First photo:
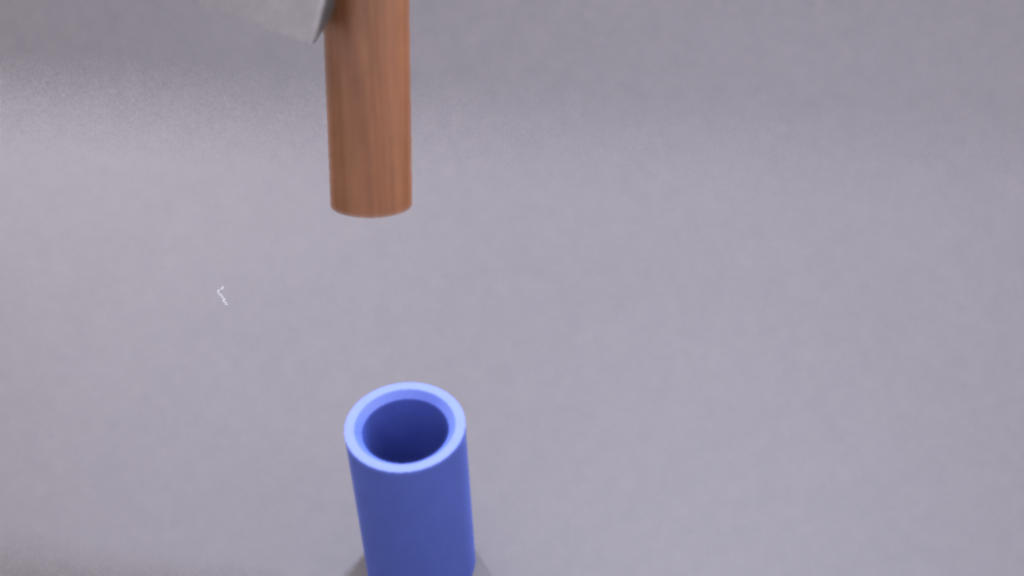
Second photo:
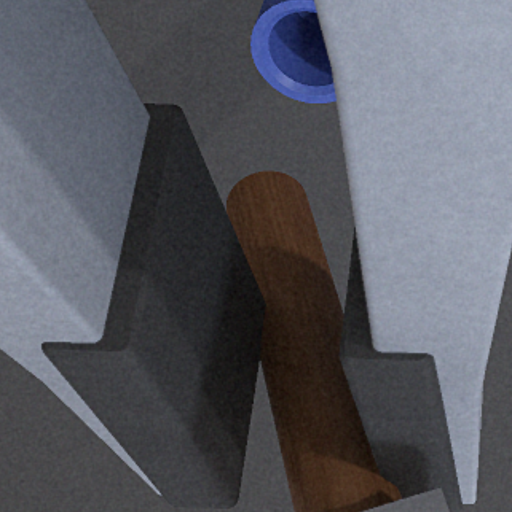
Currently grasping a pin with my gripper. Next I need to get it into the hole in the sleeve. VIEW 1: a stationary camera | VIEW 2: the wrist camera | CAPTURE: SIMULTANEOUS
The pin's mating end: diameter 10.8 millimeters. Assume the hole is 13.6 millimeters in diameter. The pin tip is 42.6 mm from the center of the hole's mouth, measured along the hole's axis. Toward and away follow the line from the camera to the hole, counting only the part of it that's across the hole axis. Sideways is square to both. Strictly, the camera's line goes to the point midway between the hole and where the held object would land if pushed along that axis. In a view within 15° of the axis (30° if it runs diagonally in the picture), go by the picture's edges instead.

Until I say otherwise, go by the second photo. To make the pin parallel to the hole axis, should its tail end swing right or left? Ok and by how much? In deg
Left, 16°
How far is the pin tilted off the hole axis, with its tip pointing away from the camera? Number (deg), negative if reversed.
+8
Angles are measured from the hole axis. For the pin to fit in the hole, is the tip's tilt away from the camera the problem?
Yes
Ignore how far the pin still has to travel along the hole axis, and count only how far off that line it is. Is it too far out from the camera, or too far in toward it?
Too far in toward the camera, 1.4 mm.
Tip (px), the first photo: (371, 203)
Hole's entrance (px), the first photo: (404, 425)
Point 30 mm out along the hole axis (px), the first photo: (387, 279)
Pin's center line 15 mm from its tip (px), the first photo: (368, 93)
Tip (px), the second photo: (267, 205)
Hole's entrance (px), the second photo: (309, 53)
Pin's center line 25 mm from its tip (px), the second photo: (297, 318)
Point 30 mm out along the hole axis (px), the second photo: (278, 159)
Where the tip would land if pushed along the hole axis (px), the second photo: (313, 46)
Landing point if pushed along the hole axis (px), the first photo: (398, 421)
